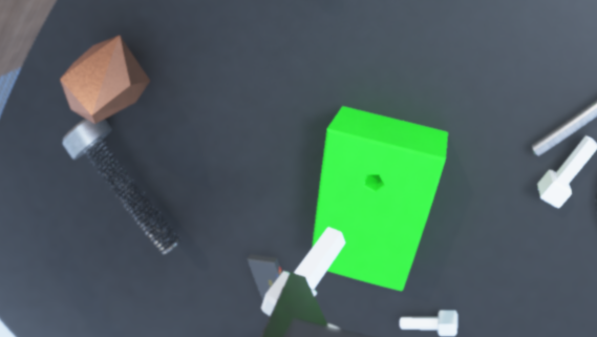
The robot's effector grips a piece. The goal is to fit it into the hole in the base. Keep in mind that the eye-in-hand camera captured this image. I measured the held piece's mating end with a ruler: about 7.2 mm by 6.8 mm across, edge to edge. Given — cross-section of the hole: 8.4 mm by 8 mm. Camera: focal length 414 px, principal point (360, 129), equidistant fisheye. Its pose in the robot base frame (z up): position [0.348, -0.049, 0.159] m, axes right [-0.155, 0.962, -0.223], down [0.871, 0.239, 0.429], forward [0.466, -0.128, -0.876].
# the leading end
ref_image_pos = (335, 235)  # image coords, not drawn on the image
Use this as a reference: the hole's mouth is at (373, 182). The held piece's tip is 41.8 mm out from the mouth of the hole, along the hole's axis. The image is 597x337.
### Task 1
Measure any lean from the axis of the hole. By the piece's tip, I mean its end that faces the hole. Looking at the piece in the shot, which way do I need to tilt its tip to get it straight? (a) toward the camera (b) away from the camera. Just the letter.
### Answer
b
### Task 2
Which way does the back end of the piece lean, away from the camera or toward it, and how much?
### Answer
Away from the camera, 10 degrees.
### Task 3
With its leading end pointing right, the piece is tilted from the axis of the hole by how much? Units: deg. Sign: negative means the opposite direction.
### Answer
10
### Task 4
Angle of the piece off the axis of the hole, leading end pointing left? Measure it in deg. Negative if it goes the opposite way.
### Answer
-10
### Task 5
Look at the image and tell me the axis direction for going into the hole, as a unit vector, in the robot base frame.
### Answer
[0.00, 0.00, -1.00]
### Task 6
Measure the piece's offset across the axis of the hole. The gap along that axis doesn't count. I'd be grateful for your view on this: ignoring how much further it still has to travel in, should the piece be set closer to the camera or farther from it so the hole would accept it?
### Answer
farther
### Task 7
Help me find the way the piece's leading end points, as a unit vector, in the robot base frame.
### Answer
[-0.15, 0.20, -0.97]
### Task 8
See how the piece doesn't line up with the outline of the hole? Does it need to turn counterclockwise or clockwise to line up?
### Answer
counterclockwise
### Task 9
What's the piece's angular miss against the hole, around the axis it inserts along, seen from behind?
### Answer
13 degrees clockwise
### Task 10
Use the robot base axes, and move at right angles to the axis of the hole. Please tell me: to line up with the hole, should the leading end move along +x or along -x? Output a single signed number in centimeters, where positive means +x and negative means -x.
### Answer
0.56
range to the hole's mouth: 16.6 cm
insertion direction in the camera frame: [0.22, -0.43, 0.88]
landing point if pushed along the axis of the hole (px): (364, 168)
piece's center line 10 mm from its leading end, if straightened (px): (325, 257)
